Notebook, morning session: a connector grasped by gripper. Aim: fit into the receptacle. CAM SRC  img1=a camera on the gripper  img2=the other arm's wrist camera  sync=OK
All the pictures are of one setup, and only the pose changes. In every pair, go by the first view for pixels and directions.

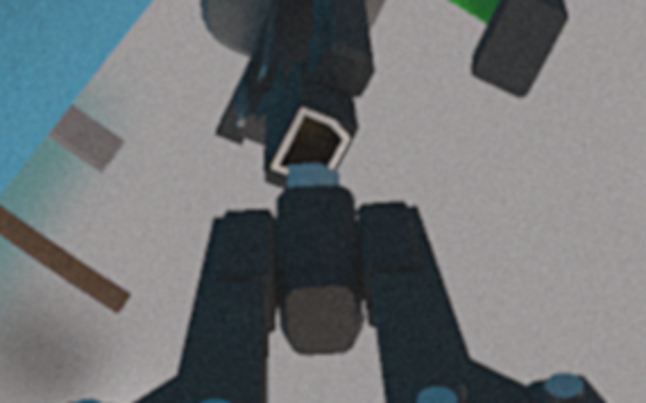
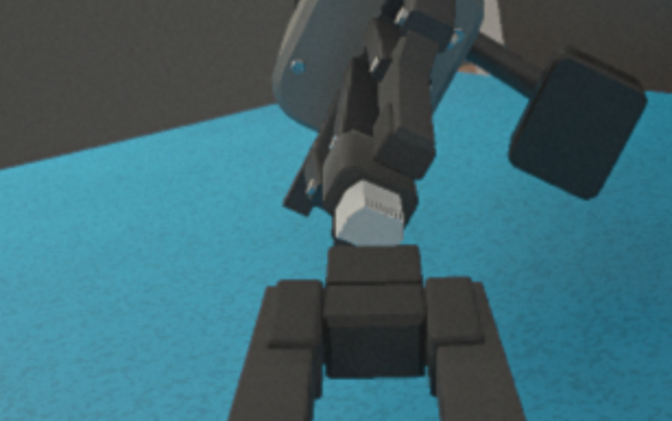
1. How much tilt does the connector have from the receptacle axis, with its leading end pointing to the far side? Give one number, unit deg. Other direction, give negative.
-2.6

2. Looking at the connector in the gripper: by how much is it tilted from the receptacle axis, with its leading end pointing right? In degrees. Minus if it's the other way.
0.1

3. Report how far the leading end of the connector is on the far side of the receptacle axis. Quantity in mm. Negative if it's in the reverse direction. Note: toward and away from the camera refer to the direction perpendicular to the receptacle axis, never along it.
0.0

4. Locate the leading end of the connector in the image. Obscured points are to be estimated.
[315, 191]

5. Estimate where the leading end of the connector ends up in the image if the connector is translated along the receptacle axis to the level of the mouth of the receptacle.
[312, 148]

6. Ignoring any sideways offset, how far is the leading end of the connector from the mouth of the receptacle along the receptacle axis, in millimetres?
16.8 mm

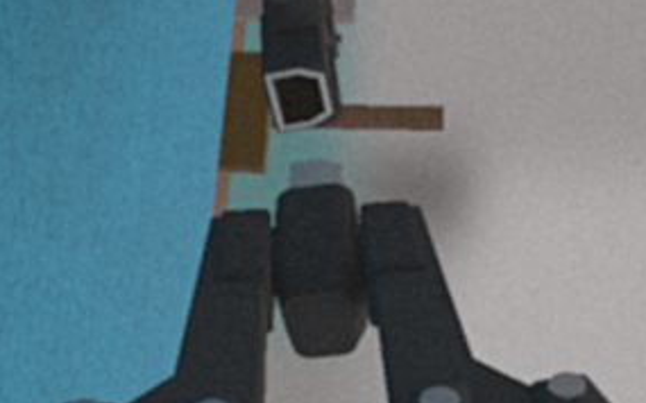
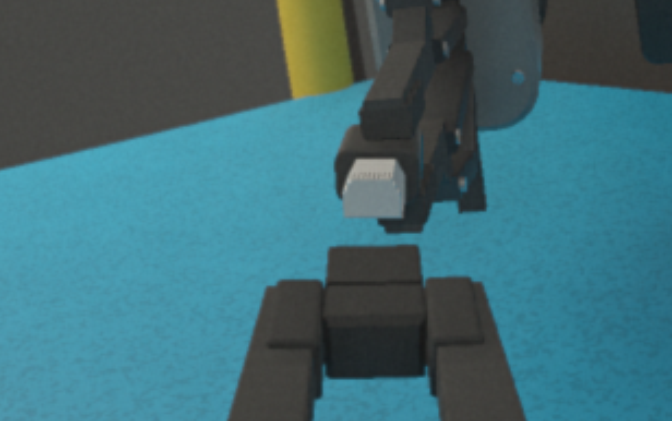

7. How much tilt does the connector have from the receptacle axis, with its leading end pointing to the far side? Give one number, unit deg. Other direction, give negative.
5.5

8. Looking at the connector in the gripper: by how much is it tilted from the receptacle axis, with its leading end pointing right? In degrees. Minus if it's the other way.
3.8

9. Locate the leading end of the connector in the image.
[320, 185]

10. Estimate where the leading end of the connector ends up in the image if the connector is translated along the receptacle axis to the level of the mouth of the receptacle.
[311, 98]

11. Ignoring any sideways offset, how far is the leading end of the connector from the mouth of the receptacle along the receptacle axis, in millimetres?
26.7 mm

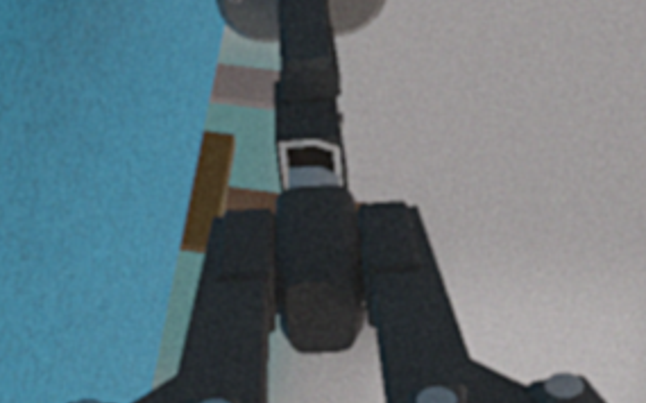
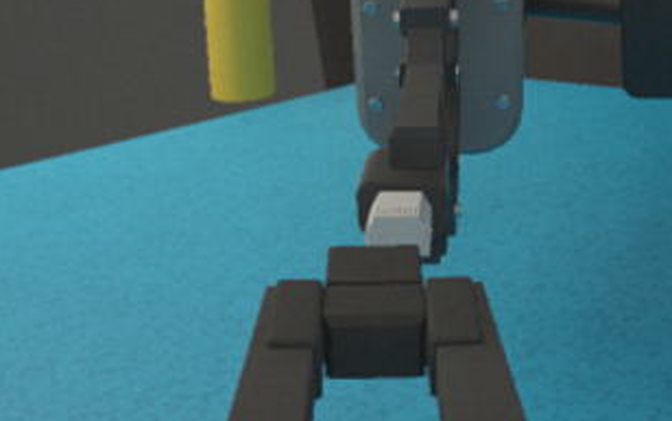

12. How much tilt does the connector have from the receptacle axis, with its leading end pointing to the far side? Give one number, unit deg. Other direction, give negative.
6.6

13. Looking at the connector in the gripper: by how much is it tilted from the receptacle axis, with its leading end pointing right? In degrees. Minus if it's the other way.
1.1

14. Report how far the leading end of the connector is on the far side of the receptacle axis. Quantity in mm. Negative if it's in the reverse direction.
-4.5

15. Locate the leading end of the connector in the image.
[315, 196]

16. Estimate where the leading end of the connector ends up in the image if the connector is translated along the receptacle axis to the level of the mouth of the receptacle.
[311, 152]

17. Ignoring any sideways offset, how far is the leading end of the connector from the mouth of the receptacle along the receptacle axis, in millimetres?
14.0 mm

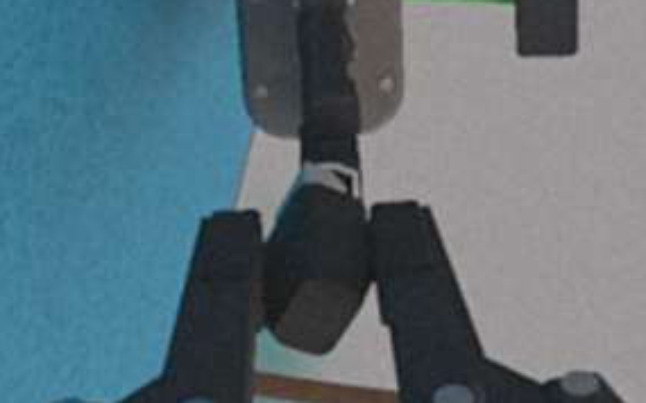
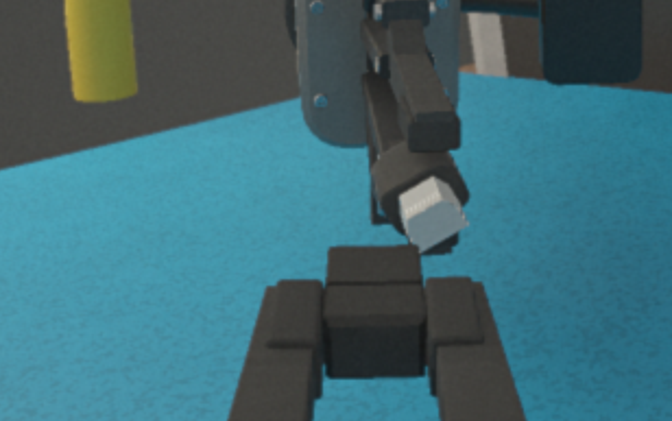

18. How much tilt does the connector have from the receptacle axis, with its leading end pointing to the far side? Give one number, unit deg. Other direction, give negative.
-5.7

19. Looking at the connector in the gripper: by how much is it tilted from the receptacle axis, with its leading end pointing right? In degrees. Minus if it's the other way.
0.4

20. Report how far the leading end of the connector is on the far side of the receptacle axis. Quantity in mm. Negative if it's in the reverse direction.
-13.0

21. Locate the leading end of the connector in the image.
[312, 196]

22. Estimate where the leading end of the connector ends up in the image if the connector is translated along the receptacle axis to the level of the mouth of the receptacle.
[309, 141]

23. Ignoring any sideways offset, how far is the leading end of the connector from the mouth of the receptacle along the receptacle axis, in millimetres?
26.6 mm
